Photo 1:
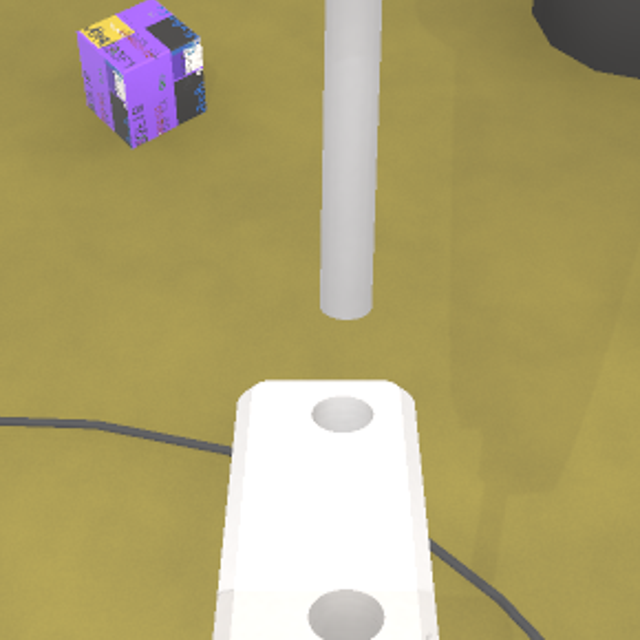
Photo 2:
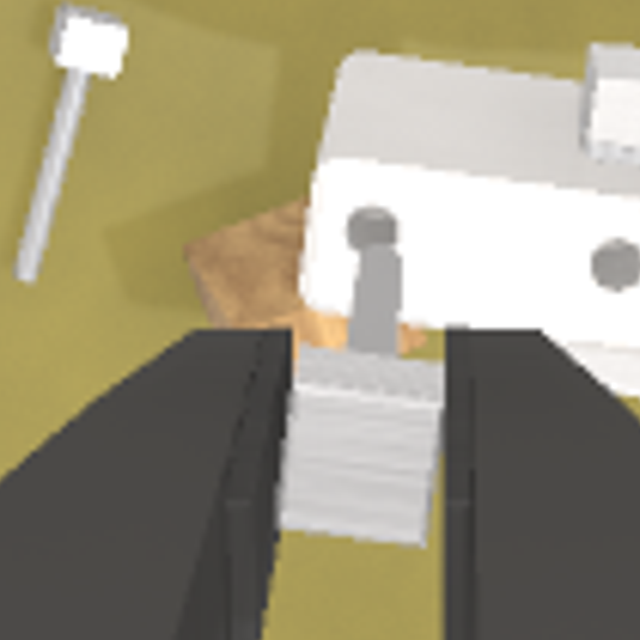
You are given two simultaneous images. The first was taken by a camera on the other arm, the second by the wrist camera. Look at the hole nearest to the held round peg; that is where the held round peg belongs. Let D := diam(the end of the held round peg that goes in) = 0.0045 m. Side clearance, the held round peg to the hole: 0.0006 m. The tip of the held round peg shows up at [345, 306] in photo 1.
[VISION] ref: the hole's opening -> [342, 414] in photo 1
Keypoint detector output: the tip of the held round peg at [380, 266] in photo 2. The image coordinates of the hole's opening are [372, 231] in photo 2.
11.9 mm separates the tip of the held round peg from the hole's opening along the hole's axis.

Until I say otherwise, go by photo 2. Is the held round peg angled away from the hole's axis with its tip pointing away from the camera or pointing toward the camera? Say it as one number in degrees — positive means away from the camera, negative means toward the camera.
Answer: 1
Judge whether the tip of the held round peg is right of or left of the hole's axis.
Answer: Right
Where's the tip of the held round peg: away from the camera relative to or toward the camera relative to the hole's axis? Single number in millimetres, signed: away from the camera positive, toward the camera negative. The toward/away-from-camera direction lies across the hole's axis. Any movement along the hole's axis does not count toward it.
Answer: 0
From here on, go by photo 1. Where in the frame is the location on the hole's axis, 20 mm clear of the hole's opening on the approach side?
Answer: [343, 215]
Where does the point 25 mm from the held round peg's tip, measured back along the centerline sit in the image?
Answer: [353, 31]
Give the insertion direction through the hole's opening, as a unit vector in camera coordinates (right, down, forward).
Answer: [0.00, 0.93, 0.37]
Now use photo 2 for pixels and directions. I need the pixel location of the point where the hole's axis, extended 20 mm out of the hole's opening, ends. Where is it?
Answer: [364, 293]
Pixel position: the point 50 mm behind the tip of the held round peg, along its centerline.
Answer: [360, 458]
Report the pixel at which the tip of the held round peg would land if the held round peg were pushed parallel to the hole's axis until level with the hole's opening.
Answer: [383, 230]
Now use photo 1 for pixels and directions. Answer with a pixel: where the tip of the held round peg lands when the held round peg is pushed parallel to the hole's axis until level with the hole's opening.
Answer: [345, 421]
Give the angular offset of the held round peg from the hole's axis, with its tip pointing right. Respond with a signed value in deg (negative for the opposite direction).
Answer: -1
